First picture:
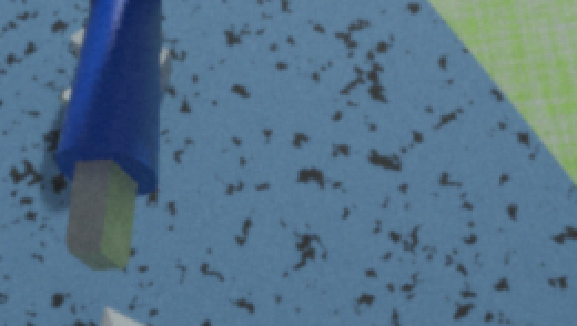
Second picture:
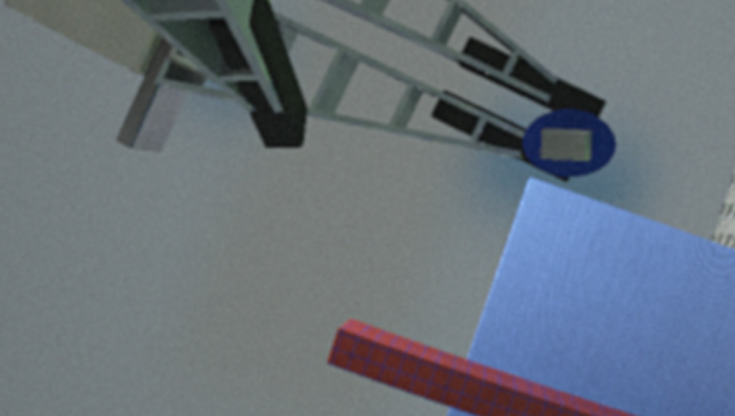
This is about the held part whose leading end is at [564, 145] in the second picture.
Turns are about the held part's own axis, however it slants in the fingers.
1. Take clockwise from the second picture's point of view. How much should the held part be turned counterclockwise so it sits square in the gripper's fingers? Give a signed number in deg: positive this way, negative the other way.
-23

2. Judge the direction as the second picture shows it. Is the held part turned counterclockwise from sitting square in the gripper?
Yes

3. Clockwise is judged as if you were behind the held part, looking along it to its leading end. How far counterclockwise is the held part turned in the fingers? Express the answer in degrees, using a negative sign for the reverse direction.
-23

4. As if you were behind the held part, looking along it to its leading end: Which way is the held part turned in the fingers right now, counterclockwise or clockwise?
Clockwise
